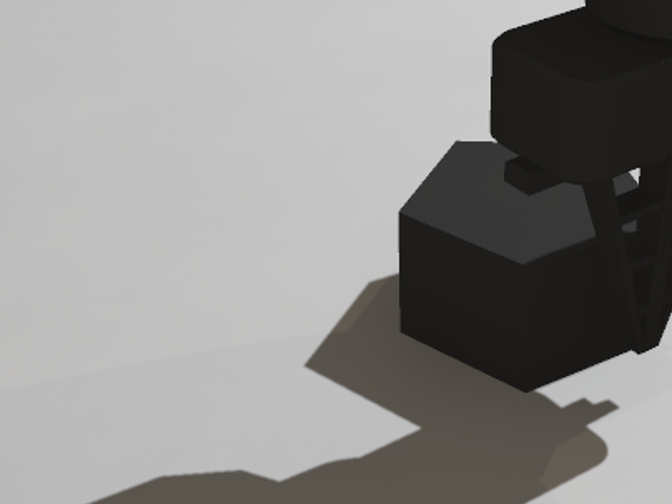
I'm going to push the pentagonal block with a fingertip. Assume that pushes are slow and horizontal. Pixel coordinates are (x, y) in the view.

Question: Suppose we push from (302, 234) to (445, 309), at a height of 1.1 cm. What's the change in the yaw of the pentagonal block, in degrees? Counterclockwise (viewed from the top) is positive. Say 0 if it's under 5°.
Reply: 20

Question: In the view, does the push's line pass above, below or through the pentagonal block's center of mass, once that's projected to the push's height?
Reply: Below it

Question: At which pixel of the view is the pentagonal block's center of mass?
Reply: (528, 255)

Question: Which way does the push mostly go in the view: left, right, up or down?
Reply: right
